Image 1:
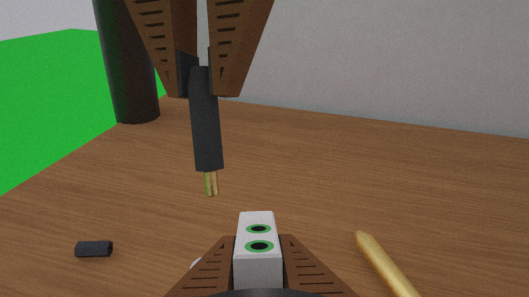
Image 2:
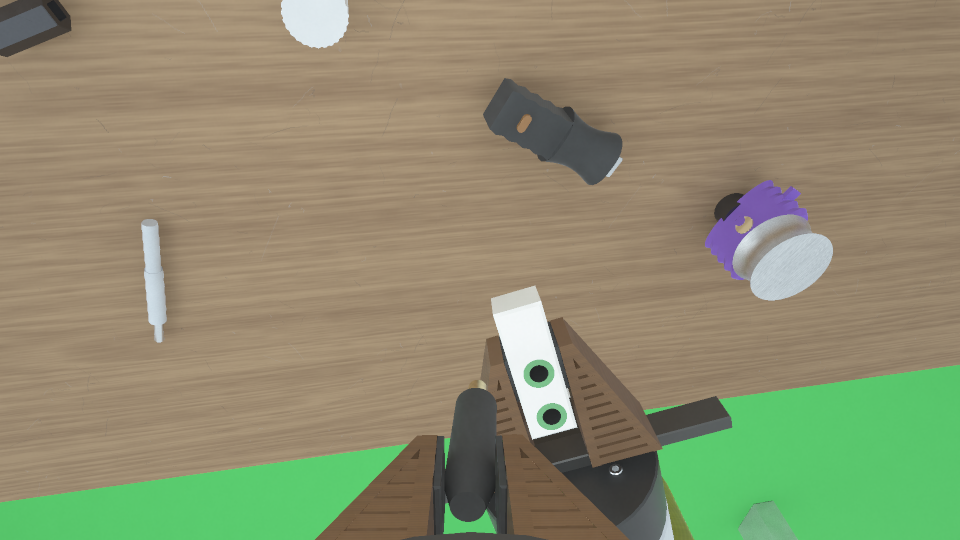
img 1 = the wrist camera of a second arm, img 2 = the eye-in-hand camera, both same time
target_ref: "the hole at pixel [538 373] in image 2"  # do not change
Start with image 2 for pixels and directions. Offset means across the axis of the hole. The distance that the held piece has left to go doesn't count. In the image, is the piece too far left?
Yes
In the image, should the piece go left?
No
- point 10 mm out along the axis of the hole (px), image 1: (257, 203)
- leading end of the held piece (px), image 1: (212, 196)
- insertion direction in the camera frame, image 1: [0.02, 0.99, 0.10]
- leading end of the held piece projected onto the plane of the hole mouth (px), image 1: (213, 223)
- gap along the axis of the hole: 11.4 mm
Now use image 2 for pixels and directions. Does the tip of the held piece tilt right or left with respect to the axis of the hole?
right
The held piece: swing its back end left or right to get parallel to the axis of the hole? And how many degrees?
3° right
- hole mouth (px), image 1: (258, 228)
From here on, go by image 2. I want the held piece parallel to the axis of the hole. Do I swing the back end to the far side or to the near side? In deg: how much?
1° to the far side
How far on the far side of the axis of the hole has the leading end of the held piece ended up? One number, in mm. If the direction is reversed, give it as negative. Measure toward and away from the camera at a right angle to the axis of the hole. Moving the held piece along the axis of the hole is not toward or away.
-4.7
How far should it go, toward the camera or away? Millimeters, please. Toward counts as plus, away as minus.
-4.7 mm
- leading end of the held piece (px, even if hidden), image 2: (477, 386)
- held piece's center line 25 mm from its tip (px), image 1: (206, 134)
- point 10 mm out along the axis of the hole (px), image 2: (543, 389)
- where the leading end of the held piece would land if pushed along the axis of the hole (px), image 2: (477, 369)
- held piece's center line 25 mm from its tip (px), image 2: (473, 435)
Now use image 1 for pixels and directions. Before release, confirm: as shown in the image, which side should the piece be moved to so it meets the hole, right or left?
Right
